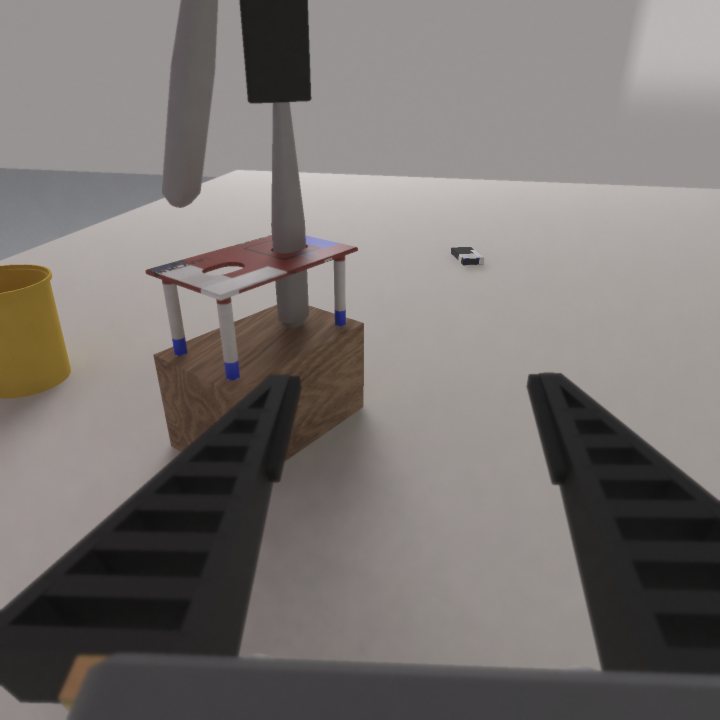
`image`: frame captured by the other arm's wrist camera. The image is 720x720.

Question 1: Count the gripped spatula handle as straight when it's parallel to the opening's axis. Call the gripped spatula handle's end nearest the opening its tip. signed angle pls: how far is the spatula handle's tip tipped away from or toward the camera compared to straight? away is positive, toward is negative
+18°

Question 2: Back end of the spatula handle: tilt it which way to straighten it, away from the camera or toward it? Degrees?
Away from the camera, 18°

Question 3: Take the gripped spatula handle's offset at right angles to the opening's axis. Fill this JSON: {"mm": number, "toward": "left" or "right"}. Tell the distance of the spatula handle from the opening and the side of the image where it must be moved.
{"mm": 12.0, "toward": "right"}

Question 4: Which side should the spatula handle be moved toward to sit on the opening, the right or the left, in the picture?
right

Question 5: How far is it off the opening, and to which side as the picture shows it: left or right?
12.0 mm to the left

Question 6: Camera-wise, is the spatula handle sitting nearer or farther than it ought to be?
farther

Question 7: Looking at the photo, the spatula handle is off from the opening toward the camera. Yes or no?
No

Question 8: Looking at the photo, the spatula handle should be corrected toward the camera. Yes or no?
Yes

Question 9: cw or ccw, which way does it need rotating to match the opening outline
cw

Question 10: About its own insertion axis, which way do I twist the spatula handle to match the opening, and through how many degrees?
Clockwise, through 19 degrees.

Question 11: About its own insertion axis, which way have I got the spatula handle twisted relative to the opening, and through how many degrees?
Counterclockwise, through 19 degrees.

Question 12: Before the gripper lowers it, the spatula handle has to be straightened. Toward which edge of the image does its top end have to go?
Left

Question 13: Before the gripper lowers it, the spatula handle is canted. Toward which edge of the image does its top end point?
Right
